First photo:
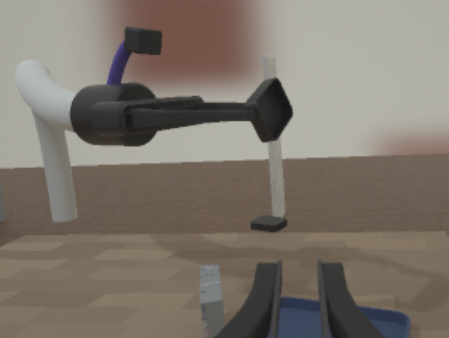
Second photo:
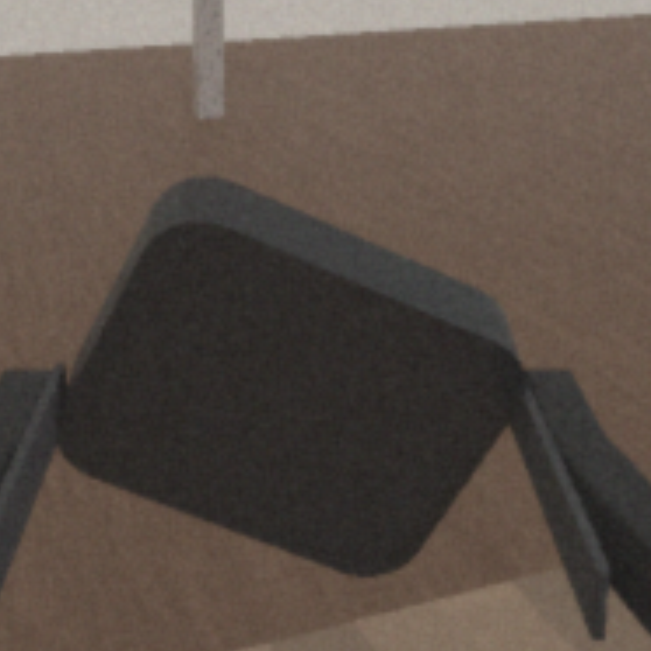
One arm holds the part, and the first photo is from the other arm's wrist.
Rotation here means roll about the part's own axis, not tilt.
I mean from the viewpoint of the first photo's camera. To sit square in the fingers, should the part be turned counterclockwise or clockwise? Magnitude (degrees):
clockwise, 26.3 degrees
